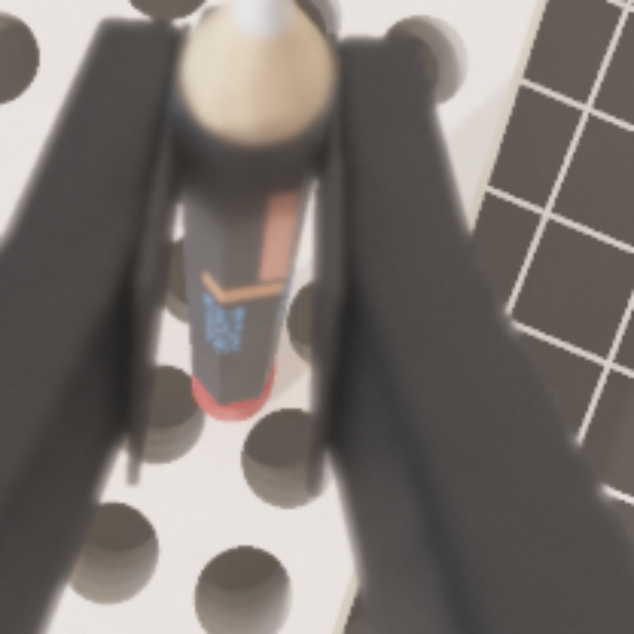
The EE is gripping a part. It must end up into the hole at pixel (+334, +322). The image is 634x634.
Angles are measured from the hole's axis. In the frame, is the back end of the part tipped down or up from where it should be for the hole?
up
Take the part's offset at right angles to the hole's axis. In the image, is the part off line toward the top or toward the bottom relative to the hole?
Toward the bottom
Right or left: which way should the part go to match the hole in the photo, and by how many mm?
Right, 12.1 mm
